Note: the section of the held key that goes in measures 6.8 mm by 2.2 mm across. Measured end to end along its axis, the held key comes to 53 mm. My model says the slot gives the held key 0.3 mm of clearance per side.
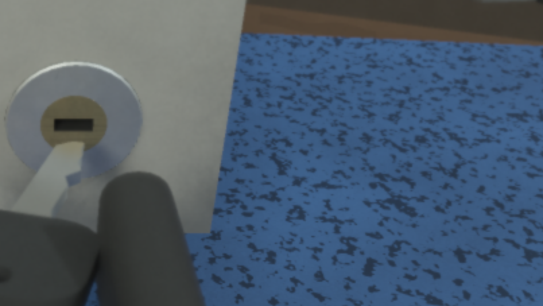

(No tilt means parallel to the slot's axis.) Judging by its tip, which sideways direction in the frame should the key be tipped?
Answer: Left
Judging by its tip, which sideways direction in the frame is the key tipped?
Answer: Right
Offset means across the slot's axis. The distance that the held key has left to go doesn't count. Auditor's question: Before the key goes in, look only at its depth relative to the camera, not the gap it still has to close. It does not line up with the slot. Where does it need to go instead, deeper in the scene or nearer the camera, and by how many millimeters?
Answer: Deeper in the scene, 1.3 mm
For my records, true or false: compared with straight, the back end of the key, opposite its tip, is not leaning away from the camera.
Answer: True
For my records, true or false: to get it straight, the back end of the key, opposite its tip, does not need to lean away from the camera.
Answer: False
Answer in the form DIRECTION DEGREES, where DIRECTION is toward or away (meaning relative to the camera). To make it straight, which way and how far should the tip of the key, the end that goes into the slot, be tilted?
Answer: toward 15
